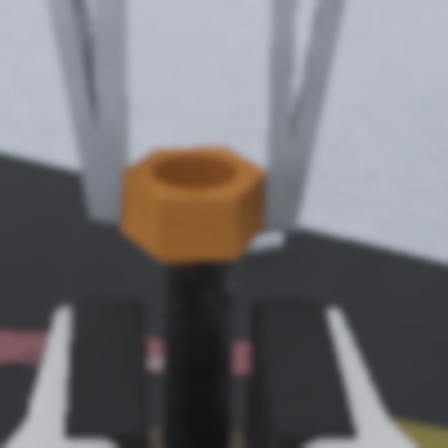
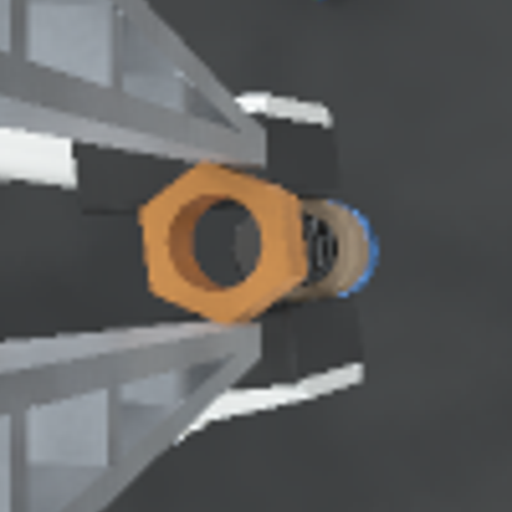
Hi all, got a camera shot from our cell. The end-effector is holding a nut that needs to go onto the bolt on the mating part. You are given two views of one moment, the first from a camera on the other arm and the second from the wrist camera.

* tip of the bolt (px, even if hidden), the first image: (199, 242)
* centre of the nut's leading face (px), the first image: (194, 232)
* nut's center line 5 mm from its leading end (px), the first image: (194, 188)
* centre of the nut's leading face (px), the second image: (236, 243)
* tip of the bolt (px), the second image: (272, 248)
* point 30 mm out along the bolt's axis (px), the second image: (214, 246)
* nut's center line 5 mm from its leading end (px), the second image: (220, 243)
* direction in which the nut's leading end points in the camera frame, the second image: [0.10, -0.10, 0.99]
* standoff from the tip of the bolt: 2 mm
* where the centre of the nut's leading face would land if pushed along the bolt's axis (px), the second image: (240, 243)
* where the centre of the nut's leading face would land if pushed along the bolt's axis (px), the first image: (194, 252)

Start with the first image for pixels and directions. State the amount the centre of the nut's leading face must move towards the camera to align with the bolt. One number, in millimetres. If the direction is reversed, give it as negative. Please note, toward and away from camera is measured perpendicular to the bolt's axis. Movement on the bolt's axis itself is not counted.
-3

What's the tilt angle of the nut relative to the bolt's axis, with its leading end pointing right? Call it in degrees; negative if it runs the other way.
+0.5

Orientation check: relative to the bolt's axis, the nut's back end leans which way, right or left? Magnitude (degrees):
left, 0.5°

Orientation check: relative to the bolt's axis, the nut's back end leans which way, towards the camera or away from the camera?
towards
